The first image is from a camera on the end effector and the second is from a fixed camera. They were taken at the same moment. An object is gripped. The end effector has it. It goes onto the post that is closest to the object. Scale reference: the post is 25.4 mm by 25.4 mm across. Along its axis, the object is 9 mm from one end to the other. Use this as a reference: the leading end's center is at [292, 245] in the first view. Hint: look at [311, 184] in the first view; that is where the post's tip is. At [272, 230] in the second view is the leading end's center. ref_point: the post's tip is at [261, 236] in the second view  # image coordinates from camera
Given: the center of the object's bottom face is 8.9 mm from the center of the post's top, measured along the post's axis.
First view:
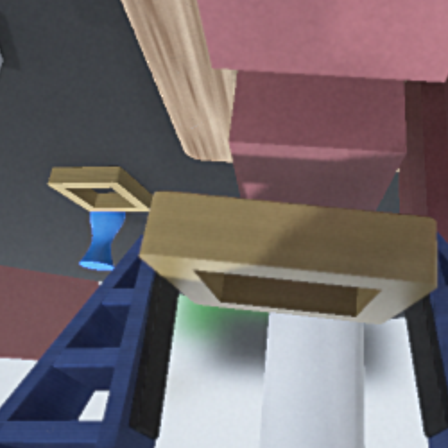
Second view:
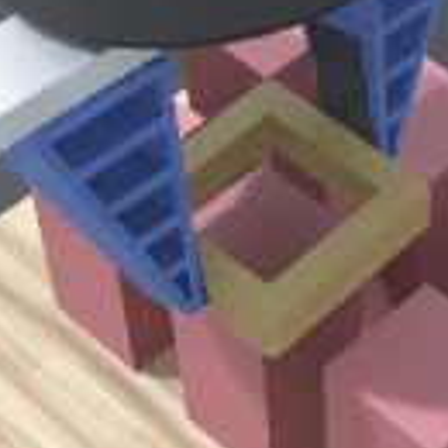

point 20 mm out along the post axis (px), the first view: [305, 303]
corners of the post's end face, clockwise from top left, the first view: [228, 141], [406, 152], [372, 216], [243, 207]
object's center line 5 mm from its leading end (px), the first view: [289, 272]
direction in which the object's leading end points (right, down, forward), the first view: [0.11, -0.93, 0.35]
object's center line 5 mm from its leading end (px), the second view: [270, 211]
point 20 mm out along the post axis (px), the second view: [255, 159]
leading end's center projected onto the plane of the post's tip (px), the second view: [275, 263]
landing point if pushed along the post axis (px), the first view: [295, 198]
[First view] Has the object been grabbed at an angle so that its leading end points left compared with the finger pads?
no
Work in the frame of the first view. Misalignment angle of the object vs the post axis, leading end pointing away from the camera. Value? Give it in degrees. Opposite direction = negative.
0
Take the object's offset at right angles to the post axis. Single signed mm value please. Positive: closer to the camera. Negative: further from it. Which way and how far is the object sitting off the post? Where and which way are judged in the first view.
-6.2
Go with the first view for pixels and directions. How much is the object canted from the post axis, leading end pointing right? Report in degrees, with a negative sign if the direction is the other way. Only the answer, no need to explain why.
3
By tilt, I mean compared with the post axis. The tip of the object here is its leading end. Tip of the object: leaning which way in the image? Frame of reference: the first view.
Right
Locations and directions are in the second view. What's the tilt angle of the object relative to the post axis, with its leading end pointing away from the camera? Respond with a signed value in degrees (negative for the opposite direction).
2
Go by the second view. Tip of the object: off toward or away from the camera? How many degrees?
Away, 2°
